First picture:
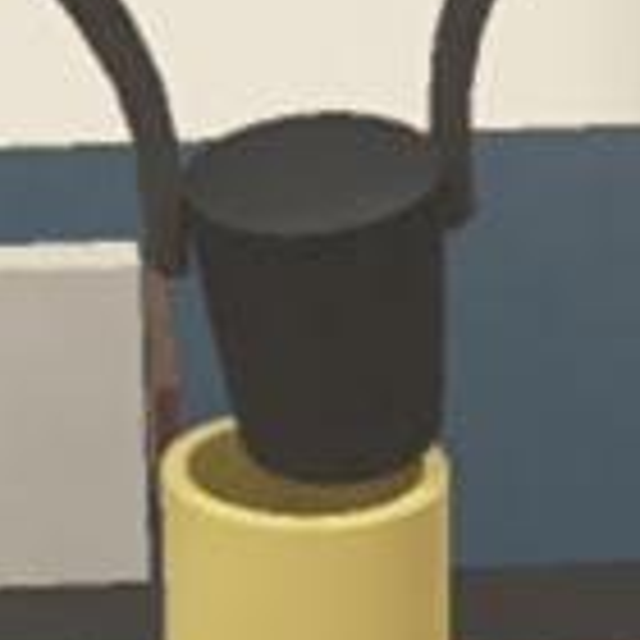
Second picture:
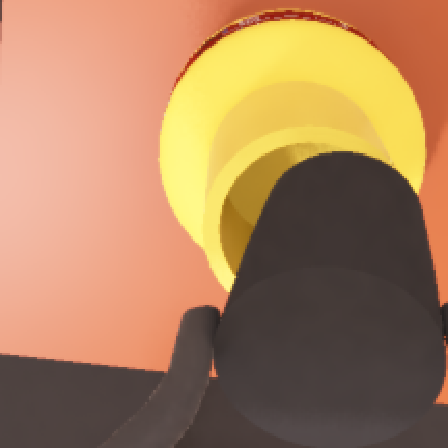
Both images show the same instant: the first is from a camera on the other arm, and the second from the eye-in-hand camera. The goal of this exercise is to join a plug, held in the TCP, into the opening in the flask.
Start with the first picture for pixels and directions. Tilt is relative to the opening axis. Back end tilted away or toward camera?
toward

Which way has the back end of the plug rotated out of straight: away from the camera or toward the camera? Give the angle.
Toward the camera, 14°

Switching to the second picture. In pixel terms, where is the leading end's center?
(343,223)

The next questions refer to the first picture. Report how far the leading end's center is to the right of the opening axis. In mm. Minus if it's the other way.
5.0

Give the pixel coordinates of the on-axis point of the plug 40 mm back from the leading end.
(310,170)

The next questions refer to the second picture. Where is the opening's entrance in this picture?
(308,229)

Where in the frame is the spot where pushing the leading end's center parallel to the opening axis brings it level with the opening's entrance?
(341,214)

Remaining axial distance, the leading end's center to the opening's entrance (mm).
4.7 mm

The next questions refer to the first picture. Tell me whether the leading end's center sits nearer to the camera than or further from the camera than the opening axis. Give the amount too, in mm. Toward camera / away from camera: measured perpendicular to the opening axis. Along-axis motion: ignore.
Further, 4.4 mm

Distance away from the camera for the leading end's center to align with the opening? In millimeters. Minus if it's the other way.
-4.4

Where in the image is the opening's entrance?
(304,464)

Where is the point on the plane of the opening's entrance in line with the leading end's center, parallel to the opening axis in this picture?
(339,452)

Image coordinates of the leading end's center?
(339,420)

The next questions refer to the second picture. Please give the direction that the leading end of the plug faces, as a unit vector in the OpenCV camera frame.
[0.06, -0.57, 0.82]

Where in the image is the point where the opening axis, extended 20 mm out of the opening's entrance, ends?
(317,269)

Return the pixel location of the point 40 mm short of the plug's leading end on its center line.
(329,362)

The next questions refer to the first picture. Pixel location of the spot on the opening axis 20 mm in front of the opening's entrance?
(302,327)
